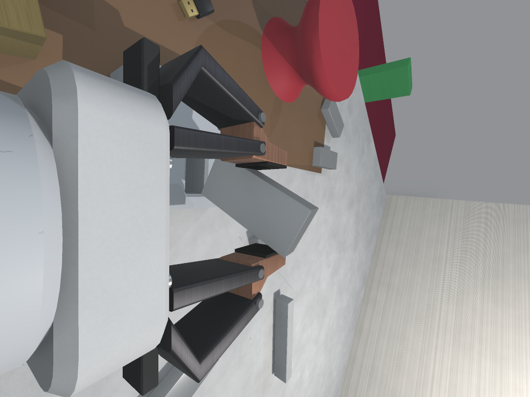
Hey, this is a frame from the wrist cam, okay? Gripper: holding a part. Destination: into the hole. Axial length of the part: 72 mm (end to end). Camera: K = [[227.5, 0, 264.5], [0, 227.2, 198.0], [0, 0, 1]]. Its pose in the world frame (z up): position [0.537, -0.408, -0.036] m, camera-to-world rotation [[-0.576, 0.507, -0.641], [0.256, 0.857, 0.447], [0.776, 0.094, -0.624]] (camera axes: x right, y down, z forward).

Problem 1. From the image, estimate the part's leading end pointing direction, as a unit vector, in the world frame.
[-0.07, -0.46, -0.89]
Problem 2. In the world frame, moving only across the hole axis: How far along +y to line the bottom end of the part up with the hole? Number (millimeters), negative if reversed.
-2.8
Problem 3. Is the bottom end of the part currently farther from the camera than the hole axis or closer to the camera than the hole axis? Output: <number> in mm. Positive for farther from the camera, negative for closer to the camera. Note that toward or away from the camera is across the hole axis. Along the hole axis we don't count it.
3.6
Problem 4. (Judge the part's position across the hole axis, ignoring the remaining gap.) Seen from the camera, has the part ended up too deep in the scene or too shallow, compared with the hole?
Too deep
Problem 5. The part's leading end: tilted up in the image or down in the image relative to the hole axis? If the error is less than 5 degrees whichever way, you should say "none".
Up
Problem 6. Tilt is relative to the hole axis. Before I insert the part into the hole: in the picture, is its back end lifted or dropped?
Dropped
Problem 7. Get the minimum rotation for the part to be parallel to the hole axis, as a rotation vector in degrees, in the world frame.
[27, -4, 0]
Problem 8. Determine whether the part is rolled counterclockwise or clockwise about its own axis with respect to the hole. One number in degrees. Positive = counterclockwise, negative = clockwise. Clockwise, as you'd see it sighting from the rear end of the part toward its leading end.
-1.5
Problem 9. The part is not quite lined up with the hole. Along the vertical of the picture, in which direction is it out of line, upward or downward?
Downward
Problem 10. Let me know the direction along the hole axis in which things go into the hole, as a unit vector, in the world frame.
[0.00, 0.00, -1.00]
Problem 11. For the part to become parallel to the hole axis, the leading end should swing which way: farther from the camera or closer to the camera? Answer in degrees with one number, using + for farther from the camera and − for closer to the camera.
9.4
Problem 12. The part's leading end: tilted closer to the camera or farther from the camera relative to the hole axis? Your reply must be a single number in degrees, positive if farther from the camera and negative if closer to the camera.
-9.4
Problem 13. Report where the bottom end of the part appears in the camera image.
(216, 173)
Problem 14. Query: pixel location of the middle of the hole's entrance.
(197, 171)
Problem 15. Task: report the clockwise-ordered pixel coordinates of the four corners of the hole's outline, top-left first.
(188, 146), (207, 149), (205, 194), (186, 194)
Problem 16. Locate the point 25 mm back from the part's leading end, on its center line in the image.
(242, 191)
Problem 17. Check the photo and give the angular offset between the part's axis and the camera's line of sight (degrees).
53.5
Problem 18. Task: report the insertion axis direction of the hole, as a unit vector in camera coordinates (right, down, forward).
[-0.78, -0.09, 0.62]
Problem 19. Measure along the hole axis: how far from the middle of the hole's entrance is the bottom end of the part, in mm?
17.7 mm
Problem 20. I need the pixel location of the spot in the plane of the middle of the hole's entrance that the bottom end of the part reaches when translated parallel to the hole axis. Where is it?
(201, 173)
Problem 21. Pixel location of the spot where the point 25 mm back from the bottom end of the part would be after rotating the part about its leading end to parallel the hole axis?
(242, 174)
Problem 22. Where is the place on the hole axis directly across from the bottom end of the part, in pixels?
(212, 171)
